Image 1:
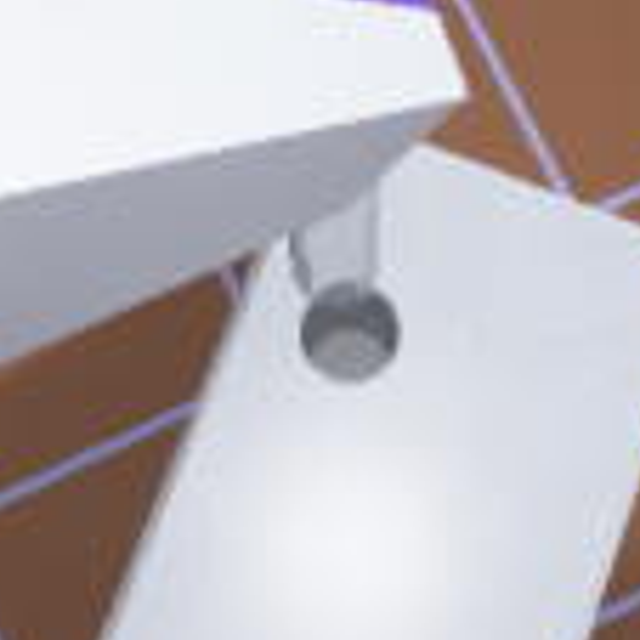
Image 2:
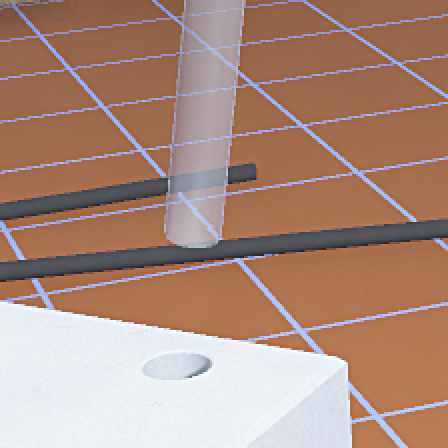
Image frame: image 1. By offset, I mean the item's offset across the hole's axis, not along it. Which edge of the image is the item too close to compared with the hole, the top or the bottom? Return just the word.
top
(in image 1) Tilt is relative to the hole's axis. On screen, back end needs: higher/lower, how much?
Lower, 10°
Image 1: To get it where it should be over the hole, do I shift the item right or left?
right
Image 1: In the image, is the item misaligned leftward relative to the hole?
Yes
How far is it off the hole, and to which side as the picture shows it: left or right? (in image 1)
1 mm to the left
